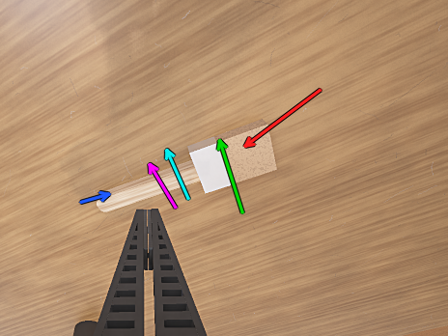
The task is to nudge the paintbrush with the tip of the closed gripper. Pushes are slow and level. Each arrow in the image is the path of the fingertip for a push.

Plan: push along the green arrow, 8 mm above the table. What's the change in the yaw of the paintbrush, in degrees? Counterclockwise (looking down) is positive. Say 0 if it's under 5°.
31

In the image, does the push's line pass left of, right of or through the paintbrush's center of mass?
Right of it

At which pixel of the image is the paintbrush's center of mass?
(197, 169)

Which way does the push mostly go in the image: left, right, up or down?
up

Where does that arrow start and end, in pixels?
From (242, 212) to (219, 140)
